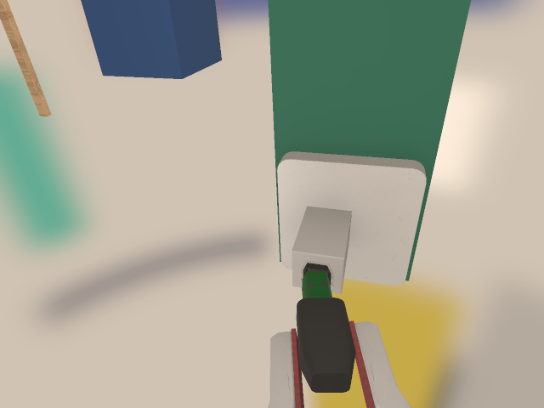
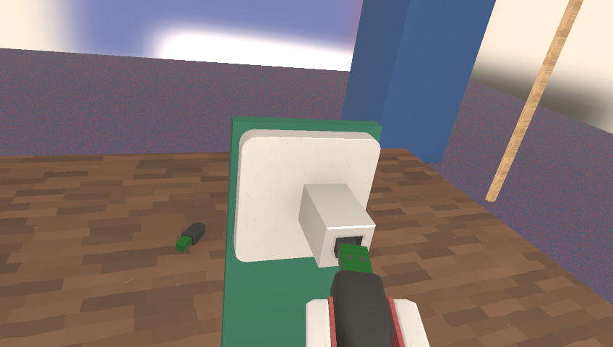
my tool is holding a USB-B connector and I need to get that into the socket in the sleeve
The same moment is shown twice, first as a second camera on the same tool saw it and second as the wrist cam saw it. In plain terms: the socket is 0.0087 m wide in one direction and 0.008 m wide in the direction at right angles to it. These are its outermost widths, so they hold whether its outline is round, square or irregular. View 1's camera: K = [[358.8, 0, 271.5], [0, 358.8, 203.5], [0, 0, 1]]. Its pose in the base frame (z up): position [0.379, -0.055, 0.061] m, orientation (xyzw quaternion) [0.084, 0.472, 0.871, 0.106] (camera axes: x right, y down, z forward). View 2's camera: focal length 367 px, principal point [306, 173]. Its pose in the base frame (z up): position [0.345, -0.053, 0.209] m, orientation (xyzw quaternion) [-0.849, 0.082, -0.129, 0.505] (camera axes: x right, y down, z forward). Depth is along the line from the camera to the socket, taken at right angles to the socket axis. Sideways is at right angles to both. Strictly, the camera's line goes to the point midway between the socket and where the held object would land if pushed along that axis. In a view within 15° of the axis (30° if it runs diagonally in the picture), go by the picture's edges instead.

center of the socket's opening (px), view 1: [316, 273]
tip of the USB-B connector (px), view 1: [315, 280]
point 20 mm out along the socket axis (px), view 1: [304, 325]
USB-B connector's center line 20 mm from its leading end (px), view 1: [323, 333]
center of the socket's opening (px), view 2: [347, 247]
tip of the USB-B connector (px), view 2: [350, 253]
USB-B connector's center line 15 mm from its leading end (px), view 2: [356, 292]
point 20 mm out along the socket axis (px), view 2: [375, 297]
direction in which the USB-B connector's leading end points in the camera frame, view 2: [0.00, -0.50, 0.87]
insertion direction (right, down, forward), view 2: [-0.27, -0.48, 0.84]
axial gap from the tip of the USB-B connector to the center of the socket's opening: 2.9 mm
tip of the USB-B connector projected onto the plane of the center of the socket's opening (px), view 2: [347, 247]
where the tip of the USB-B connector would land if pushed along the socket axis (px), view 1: [316, 273]

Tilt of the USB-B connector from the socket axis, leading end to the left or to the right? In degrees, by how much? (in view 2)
14° right

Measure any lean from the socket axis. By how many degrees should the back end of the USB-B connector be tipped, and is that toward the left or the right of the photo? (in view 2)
14°, toward the right.

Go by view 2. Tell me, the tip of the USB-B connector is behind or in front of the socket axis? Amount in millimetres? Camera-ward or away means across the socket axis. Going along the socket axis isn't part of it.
0.0 mm

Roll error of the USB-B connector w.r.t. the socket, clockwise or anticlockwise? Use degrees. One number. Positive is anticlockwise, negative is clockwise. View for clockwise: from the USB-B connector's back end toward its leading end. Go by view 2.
-2

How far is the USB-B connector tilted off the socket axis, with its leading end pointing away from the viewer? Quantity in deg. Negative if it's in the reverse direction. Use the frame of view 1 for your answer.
5
